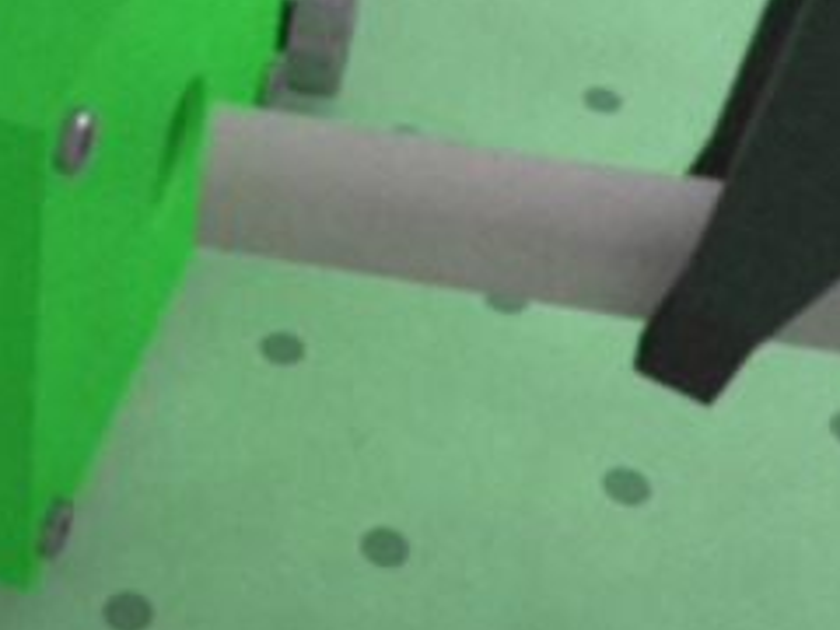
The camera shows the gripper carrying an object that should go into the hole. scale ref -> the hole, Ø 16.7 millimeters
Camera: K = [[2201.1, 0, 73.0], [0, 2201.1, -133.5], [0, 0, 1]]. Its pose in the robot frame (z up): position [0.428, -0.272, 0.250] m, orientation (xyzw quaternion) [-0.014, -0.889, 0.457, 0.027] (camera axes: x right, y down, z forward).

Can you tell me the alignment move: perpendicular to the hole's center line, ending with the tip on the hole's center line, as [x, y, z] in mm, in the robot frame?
[-6.3, -14.2, -12.7]
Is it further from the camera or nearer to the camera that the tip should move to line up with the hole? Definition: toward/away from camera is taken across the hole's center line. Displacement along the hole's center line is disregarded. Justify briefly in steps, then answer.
Tip at (202, 173), hole at (178, 151)
Gap along the axis ≈ 7.4 mm
Pushed straight in, it lands at (141, 155)
Its miss has a component of 34.8 px nearer to the camera
Scale that way ≈ 1.74 px/mm
Offset = 34.8 / 1.74 = 20.0 mm
Final answer: further
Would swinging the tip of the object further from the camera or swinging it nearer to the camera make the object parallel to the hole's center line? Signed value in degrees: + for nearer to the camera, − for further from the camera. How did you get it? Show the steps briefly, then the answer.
If it were straight, the object would be seen about 79° from end-on
It's seen about 87° from end-on
Its tail end leans 87 - 79 = 8° further from the camera, so its tip points nearer to the camera
Final answer: -8
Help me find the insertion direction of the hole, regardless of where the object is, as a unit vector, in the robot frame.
[0.91, -0.41, 0.00]
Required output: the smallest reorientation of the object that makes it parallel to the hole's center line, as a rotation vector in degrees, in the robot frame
[0, 0, -10]
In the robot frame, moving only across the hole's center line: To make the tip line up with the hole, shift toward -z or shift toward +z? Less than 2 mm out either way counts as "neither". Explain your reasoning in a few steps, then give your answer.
Move toward the bottom of the picture ≈ -1.7 mm, along [0.28, 0.63, -0.72]
Move further from the camera ≈ 20.0 mm, along [-0.29, -0.66, -0.69]
z: -1.7 × -0.72 + 20.0 × -0.69 = -12.6 mm
Final answer: -z
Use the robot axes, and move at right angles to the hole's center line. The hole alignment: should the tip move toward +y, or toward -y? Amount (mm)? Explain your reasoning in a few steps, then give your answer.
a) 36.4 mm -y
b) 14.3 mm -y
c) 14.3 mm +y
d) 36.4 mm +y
Move toward the bottom of the picture ≈ -1.7 mm, along [0.28, 0.63, -0.72]
Move further from the camera ≈ 20.0 mm, along [-0.29, -0.66, -0.69]
y: -1.7 × 0.63 + 20.0 × -0.66 = -14.3 mm
Final answer: b
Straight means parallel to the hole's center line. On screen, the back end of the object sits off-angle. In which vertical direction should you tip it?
Down
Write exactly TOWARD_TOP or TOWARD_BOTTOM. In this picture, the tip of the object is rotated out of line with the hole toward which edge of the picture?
TOWARD_BOTTOM
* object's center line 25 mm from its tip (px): (425, 209)
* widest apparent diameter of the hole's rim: 137 px
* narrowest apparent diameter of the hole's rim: 27 px
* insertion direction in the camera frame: [-0.93, -0.24, 0.27]
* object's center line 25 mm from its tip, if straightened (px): (419, 236)
